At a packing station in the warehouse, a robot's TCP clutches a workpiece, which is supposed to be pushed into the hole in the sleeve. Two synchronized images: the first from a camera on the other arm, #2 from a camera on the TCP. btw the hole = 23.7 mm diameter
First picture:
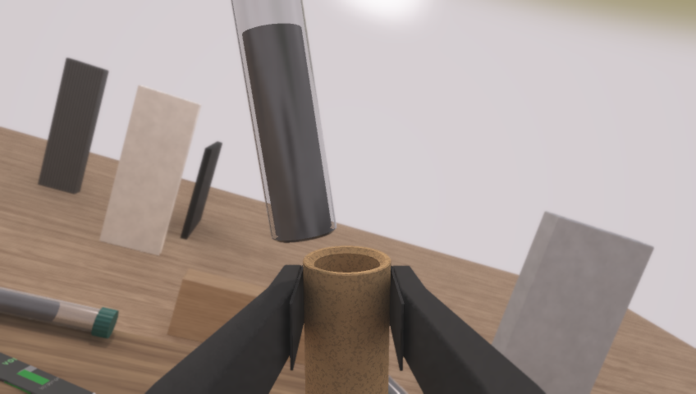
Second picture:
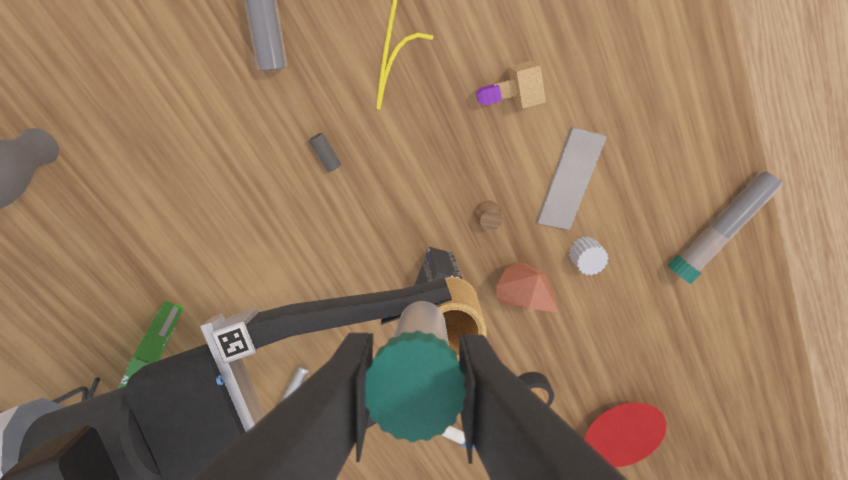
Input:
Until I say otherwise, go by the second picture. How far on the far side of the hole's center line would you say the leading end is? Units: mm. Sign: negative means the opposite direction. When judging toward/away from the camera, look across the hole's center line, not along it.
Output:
-9
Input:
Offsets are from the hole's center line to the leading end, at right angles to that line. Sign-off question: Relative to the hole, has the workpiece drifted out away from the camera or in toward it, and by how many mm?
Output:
In toward the camera, 9 mm
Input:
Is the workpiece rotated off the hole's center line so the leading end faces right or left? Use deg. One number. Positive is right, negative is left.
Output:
-1
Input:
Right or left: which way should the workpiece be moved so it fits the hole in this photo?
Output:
right
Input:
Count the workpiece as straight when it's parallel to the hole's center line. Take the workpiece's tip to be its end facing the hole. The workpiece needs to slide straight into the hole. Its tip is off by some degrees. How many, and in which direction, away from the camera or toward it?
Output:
9 degrees, away from the camera.
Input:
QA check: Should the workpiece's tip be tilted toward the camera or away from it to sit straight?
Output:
The tip should be tilted 9° toward the camera.
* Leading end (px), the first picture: (304, 234)
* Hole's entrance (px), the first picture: (346, 258)
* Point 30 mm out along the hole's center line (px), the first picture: (347, 175)
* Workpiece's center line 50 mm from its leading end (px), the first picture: (279, 79)
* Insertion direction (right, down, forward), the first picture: [0.00, 0.98, 0.19]
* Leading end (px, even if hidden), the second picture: (422, 323)
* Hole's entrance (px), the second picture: (454, 334)
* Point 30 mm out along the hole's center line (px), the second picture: (457, 355)
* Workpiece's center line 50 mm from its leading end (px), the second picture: (420, 343)
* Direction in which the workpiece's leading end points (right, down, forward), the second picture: [0.01, 0.00, 1.00]
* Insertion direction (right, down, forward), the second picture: [0.02, -0.15, 0.99]
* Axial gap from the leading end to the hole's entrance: 12 mm
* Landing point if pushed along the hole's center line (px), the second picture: (422, 316)
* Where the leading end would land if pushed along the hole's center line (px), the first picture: (305, 270)
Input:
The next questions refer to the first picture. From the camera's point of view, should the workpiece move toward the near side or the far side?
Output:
Toward the far side.
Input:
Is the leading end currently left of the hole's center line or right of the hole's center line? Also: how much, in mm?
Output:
Left, 14 mm
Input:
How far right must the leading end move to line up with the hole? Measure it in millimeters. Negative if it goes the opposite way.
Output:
14
